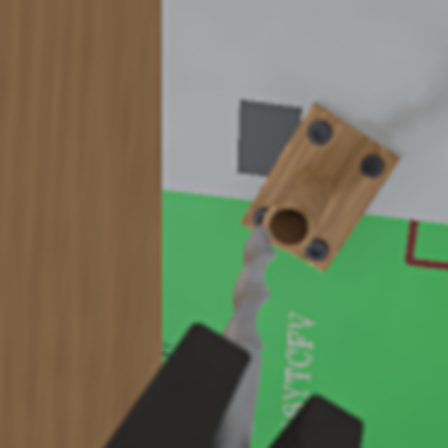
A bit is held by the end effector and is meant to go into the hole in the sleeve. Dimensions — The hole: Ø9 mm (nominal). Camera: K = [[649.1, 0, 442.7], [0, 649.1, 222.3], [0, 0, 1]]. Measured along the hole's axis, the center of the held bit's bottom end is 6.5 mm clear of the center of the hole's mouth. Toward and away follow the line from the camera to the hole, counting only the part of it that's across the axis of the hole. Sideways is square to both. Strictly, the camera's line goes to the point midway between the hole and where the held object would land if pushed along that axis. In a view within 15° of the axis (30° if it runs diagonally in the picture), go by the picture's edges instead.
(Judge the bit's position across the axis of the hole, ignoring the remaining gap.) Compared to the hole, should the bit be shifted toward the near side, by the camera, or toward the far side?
Toward the near side, 2.7 mm.
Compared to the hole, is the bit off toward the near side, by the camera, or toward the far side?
Toward the far side, 2.7 mm.
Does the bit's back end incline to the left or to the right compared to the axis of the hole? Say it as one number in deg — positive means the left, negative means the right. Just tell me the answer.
-9
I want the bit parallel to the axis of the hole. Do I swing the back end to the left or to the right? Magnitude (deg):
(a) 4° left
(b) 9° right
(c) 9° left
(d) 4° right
c
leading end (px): [262, 238]
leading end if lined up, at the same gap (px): [283, 236]
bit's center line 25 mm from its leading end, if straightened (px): [230, 287]
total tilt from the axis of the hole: 9°
